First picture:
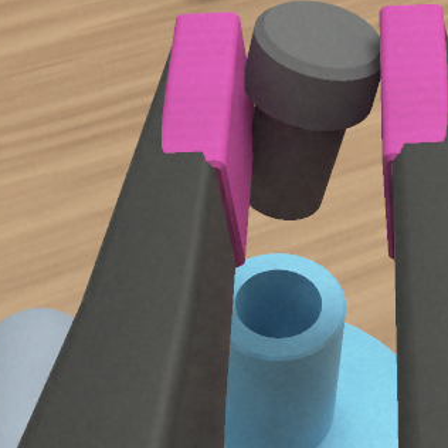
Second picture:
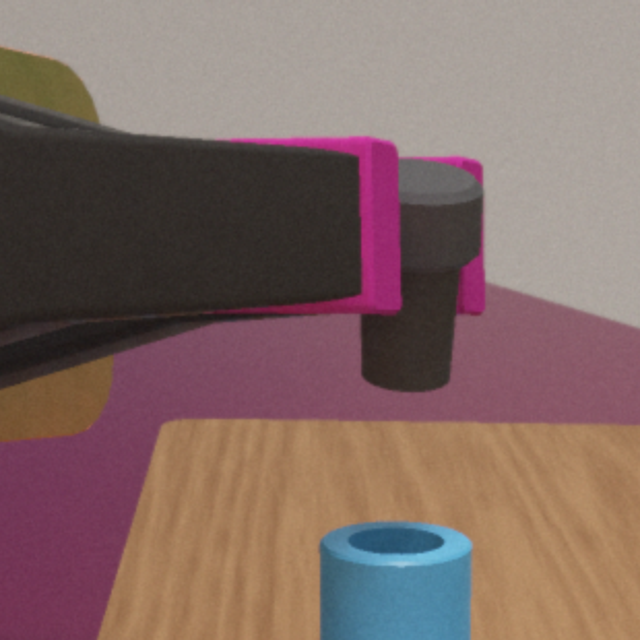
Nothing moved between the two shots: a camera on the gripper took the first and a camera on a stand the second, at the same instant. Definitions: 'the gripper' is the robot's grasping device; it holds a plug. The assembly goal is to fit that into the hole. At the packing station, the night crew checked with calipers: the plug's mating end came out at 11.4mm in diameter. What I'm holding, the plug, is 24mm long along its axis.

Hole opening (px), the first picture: (278, 303)
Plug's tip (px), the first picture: (281, 192)
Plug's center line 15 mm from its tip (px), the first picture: (306, 97)
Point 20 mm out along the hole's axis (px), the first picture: (285, 201)
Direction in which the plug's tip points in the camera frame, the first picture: [-0.25, 0.81, 0.53]
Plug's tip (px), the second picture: (405, 375)
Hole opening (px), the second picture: (396, 540)
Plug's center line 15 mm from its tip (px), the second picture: (410, 255)
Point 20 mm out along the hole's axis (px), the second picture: (397, 381)
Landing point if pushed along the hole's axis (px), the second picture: (404, 540)
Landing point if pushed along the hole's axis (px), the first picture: (275, 298)
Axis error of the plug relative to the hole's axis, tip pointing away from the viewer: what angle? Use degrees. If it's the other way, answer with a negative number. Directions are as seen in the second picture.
+11
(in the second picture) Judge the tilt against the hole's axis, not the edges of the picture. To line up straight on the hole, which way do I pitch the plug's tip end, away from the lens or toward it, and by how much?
Toward the lens, 11°
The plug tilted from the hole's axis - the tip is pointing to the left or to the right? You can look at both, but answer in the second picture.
Left
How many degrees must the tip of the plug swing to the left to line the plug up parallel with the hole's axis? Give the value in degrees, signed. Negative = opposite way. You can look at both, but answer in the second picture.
-2
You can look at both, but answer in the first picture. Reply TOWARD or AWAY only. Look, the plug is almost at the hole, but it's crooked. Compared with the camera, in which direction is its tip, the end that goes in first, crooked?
TOWARD
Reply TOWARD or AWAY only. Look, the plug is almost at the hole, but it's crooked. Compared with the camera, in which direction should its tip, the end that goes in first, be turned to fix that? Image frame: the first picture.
AWAY
